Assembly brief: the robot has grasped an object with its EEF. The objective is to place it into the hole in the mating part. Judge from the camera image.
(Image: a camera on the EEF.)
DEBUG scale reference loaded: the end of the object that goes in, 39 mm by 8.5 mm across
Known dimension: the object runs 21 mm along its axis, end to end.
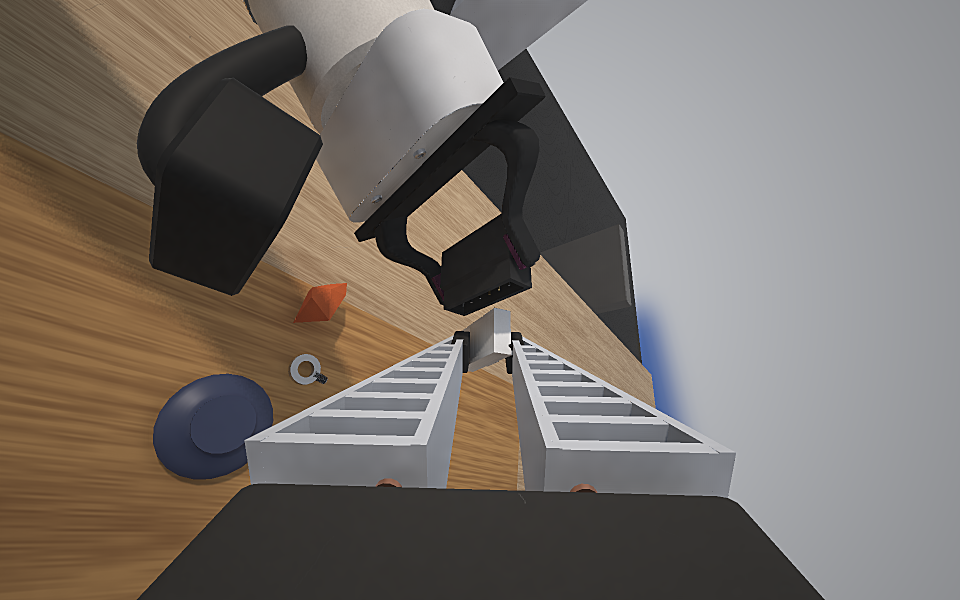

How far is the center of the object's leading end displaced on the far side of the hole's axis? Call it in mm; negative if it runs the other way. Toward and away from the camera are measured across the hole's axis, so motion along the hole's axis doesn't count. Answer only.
21.9
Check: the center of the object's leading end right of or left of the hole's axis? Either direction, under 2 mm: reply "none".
none
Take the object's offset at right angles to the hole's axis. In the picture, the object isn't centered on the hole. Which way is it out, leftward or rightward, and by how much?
Leftward, 0.7 mm
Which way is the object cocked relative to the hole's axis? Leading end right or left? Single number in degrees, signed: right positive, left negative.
1
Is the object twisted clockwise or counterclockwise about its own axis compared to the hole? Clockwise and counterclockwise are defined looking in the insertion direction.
Counterclockwise
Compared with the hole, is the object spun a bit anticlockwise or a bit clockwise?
anticlockwise
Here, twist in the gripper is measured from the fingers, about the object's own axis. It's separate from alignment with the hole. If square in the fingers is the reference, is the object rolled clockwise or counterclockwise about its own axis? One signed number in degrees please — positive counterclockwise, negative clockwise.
-27
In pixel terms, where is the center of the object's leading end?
(483, 321)
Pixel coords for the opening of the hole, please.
(484, 299)
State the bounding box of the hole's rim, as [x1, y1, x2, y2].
[449, 281, 524, 313]
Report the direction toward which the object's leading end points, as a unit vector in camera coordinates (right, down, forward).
[0.02, -0.92, 0.40]
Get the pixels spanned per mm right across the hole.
2.2
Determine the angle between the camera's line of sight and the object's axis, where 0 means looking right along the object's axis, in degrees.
70
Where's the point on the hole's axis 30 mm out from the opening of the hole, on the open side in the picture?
(484, 366)
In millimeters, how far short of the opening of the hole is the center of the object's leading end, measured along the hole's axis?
2.5 mm
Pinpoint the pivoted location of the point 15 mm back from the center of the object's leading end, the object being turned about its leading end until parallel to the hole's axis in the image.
(483, 351)
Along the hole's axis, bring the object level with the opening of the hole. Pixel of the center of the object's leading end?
(483, 317)
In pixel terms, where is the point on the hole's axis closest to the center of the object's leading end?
(484, 304)
